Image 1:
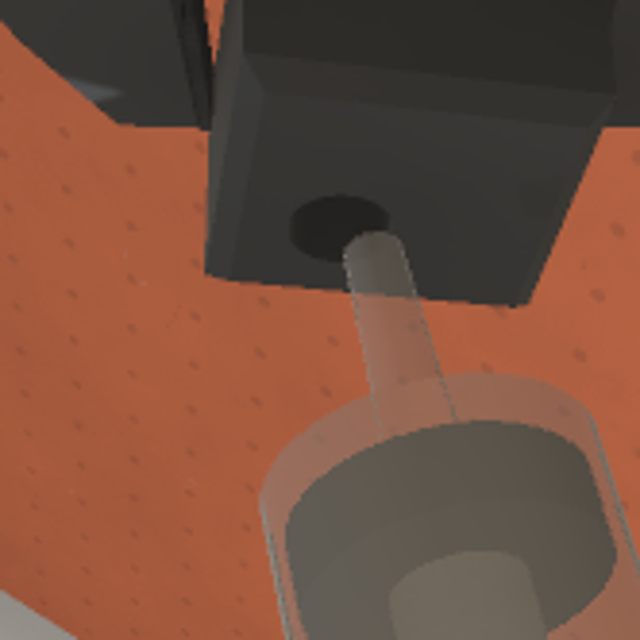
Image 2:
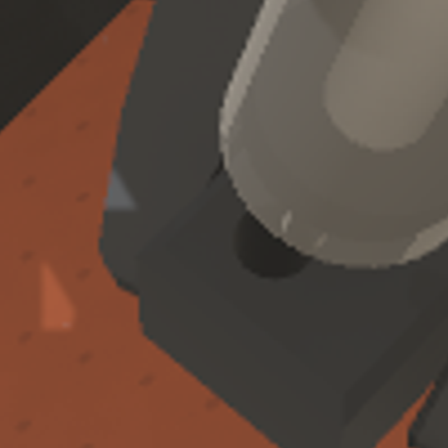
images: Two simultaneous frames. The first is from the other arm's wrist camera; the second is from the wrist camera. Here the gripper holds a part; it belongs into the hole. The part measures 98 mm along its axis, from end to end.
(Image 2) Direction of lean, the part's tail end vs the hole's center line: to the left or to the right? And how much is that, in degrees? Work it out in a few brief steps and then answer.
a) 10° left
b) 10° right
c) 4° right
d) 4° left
Tip at (303, 229)
30 mm back along its center line: (379, 97)
If it were straight, that would be at (318, 77)
The difference has a component of 62.5 px to the right
At about 11.88 px/mm, that's 62.5 / 11.88 = 5.3 mm
Its tail end leans asin(5.3 / 30) = 10° that way, so its tip points to the left
So: b
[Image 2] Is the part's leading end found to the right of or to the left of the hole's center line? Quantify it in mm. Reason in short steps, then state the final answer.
Tip at (303, 229), hole at (274, 241)
Gap along the axis ≈ 3.2 mm
Pushed straight in, it lands at (302, 243)
Its miss has a component of 28.0 px to the right
Scale that way ≈ 10.23 px/mm
Offset = 28.0 / 10.23 = 2.7 mm
So: 2.7 mm right
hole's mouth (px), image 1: (340, 229)
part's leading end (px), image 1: (372, 251)
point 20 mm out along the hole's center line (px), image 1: (343, 452)
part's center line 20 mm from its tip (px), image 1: (428, 469)
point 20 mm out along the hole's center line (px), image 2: (281, 146)
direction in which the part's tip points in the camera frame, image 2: [-0.29, 0.34, 0.90]
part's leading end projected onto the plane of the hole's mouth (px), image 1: (372, 218)
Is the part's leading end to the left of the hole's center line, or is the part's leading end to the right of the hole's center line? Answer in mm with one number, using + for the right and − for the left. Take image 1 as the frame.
2.4
